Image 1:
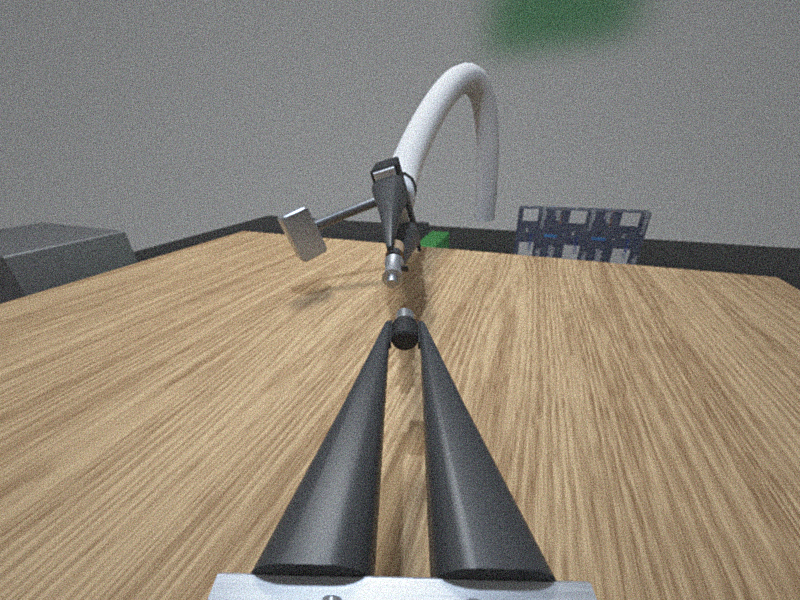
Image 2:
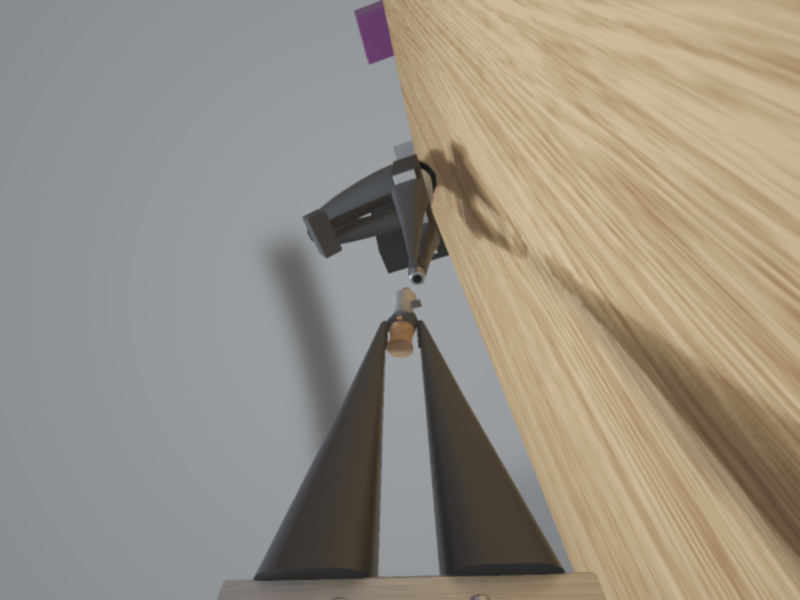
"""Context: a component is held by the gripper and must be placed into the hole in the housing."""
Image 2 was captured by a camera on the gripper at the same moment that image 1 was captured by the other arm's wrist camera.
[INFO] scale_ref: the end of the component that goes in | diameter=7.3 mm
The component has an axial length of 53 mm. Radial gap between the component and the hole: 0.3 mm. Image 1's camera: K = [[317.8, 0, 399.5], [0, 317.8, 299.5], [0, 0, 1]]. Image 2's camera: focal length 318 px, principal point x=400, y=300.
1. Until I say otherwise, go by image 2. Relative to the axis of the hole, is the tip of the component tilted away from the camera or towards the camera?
Towards
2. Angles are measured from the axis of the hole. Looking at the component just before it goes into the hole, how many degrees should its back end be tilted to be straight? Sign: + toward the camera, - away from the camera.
+1.9°
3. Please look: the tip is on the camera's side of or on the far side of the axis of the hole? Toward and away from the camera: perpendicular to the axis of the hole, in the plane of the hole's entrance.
Camera's side
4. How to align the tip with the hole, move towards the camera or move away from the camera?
Away
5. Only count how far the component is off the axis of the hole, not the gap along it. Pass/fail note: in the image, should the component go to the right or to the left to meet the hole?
To the right
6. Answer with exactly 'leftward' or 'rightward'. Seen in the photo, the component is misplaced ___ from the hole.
leftward
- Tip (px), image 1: x=391, y=284
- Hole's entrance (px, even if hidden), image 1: x=405, y=315
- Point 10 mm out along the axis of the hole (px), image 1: x=405, y=305
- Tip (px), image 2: x=405, y=291
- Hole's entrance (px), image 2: x=417, y=279
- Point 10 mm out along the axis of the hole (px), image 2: x=417, y=286
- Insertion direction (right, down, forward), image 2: [0.04, -0.58, 0.82]
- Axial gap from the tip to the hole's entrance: 27.2 mm
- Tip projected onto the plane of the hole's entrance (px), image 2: x=406, y=270
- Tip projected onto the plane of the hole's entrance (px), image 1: x=389, y=308
